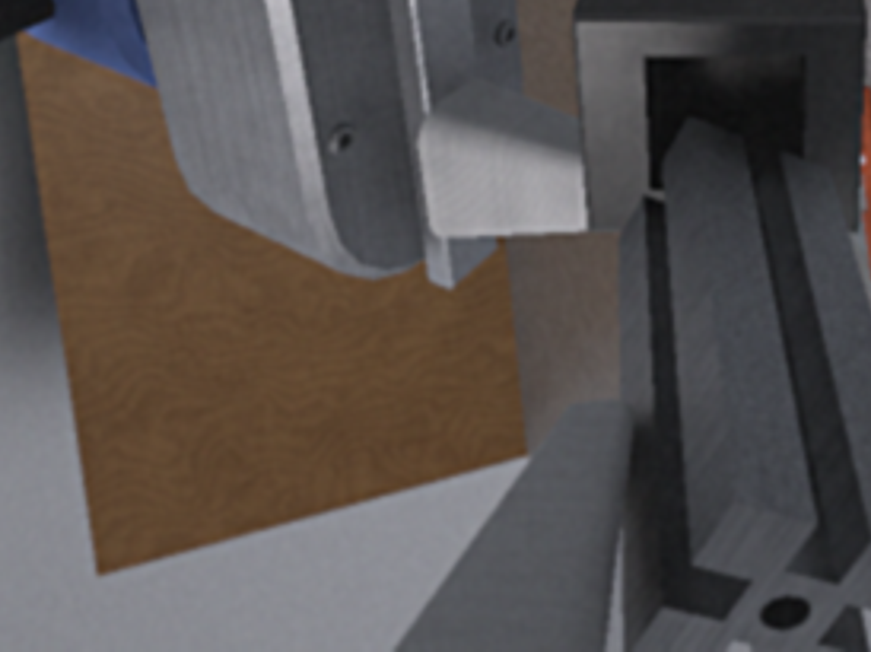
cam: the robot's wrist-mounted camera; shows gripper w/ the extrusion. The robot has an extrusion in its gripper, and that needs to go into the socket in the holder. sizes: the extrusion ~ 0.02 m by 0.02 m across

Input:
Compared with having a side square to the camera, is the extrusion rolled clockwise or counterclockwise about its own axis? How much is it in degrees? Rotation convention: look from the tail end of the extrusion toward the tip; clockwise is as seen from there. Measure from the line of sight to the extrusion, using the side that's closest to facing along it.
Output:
clockwise, 34.6 degrees
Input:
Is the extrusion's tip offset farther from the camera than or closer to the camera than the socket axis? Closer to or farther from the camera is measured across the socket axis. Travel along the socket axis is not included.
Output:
farther
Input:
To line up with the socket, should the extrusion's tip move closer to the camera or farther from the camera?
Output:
closer
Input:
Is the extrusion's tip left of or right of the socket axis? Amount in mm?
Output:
right, 0.3 mm
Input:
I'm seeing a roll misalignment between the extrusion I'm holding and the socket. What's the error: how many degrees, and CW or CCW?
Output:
28.3° CW
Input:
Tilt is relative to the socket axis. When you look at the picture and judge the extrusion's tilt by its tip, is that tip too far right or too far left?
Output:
The tip is too far left.
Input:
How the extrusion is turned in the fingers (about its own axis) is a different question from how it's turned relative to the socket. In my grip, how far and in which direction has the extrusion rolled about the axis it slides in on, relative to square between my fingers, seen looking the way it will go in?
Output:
28.3° clockwise
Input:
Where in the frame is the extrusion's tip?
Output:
(723, 203)
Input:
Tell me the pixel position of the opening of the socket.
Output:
(725, 124)
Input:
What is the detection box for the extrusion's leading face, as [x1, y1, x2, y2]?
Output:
[618, 115, 829, 284]
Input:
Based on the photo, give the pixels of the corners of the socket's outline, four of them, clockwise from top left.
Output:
(643, 55), (806, 55), (803, 190), (649, 190)
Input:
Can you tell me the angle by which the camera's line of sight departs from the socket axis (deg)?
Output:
33.7 degrees
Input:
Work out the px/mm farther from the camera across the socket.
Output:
6.3
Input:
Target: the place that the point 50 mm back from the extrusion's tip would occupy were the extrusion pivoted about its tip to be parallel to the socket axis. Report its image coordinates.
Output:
(702, 578)
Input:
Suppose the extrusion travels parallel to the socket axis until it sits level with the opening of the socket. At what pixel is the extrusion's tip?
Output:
(726, 156)
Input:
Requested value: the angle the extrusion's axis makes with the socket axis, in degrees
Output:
7.6 degrees
